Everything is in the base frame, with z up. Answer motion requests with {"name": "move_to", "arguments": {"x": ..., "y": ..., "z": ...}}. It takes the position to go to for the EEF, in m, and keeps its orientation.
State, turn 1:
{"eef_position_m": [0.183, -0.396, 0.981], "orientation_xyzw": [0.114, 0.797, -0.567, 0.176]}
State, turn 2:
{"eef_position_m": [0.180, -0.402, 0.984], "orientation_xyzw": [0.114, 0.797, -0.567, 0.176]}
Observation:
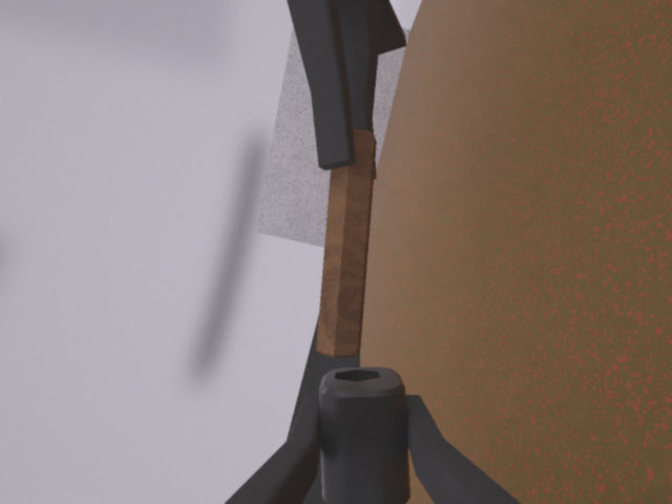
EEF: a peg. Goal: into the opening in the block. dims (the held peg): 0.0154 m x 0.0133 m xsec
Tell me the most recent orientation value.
[0.114, 0.797, -0.567, 0.176]
